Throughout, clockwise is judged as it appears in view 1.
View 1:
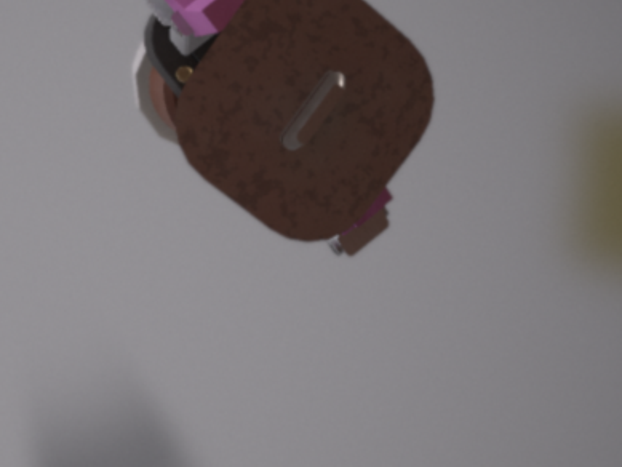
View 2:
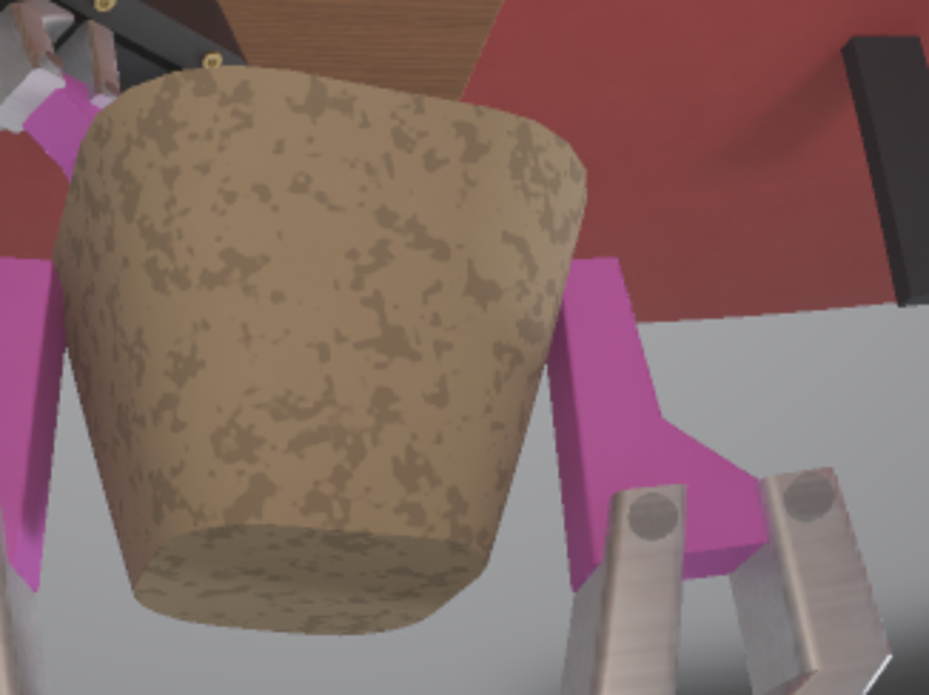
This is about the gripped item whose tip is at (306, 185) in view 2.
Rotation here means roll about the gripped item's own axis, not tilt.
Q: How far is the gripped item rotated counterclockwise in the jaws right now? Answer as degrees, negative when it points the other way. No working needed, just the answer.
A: 16
